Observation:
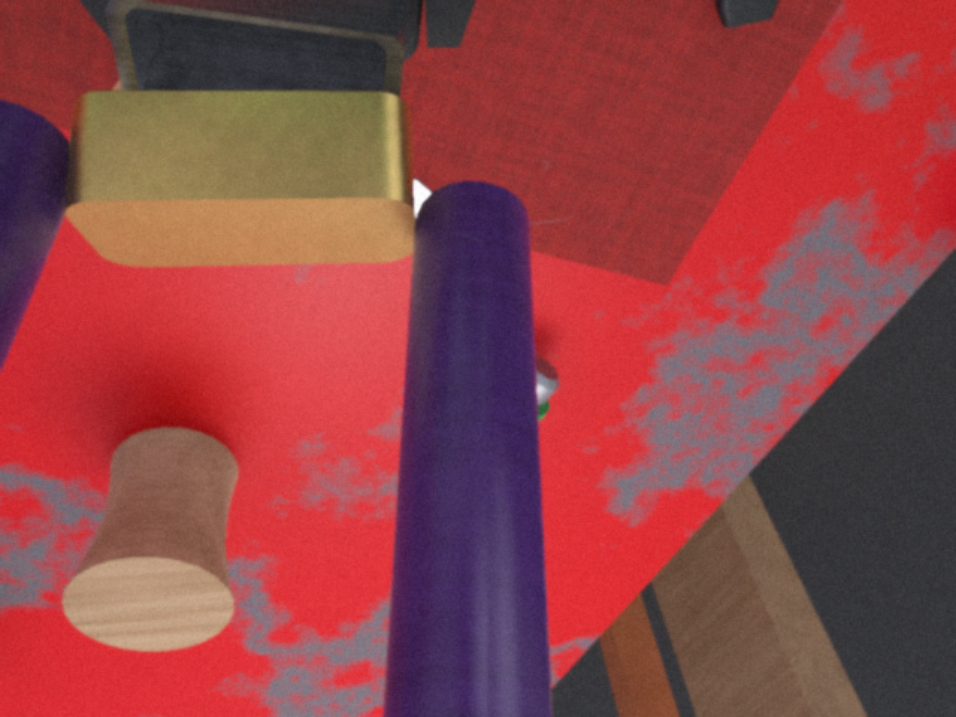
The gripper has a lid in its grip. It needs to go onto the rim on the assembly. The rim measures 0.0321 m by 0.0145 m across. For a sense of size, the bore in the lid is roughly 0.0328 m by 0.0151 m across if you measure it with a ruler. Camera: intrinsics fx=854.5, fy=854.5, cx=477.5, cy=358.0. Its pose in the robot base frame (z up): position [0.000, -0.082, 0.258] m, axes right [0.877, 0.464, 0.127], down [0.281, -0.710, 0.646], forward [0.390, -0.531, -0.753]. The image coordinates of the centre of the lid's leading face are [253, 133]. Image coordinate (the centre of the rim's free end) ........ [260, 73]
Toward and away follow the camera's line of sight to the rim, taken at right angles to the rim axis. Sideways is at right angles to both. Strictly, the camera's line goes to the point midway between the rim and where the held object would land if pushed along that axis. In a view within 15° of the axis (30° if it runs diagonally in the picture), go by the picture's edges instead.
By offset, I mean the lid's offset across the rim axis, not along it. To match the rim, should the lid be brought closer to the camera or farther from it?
Closer
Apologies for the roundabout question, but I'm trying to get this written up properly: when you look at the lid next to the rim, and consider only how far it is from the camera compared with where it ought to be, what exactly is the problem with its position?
It's too far from the camera
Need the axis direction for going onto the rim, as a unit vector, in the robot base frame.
[0.00, 0.27, -0.96]
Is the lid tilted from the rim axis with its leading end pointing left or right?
left
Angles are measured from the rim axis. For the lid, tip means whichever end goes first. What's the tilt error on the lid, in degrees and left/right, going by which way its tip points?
11.0° left
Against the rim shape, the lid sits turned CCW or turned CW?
CCW
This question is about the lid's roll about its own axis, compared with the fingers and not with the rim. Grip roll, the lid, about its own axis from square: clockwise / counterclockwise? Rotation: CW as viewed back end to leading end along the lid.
counterclockwise
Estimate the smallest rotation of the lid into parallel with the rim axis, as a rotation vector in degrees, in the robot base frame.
[-17, -13, -4]
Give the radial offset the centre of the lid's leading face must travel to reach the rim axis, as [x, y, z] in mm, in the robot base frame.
[-1.4, 4.5, 1.3]
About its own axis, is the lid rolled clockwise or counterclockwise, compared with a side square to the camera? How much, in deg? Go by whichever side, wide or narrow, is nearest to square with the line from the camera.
counterclockwise, 9.0°
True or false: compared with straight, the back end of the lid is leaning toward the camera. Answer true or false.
false
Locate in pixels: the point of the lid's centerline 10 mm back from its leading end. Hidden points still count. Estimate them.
[253, 213]
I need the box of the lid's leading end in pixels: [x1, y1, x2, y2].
[60, 88, 412, 171]
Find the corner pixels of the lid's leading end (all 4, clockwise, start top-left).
[60, 88], [412, 89], [408, 169], [116, 171]
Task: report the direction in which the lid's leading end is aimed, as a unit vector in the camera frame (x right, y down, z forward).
[-0.06, -0.97, 0.25]
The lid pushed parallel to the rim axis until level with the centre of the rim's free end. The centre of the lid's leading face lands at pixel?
[259, 107]
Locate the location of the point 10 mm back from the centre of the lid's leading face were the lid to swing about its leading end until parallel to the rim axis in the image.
[239, 194]
